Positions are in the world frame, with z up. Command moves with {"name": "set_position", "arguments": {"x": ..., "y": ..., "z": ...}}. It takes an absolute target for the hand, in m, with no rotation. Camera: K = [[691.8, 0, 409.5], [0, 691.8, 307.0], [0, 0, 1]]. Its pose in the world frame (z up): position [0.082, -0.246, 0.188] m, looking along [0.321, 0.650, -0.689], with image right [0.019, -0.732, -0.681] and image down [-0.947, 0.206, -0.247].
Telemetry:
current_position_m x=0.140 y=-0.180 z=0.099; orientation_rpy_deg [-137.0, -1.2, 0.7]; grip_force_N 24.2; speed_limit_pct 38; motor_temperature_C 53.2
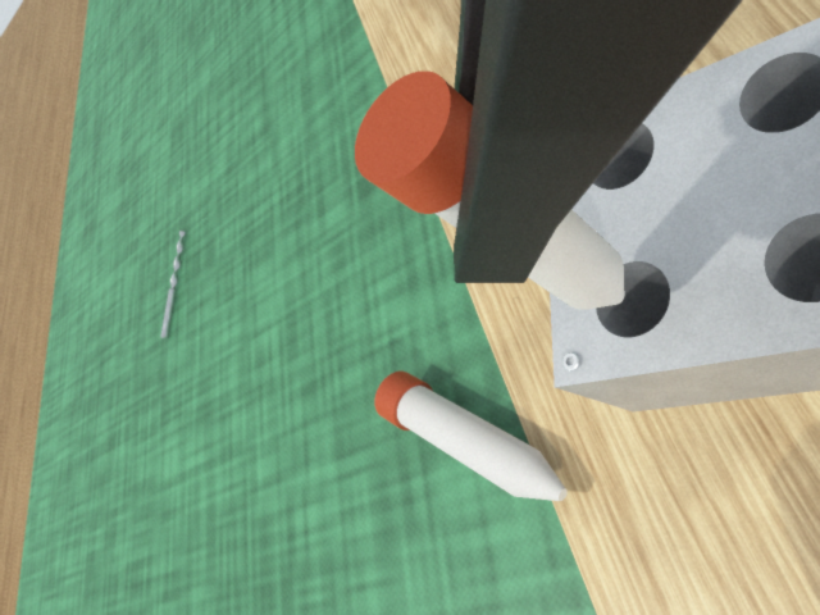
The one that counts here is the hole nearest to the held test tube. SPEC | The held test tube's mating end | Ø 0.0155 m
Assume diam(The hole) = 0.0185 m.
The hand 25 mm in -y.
{"name": "set_position", "arguments": {"x": 0.140, "y": -0.205, "z": 0.099}}
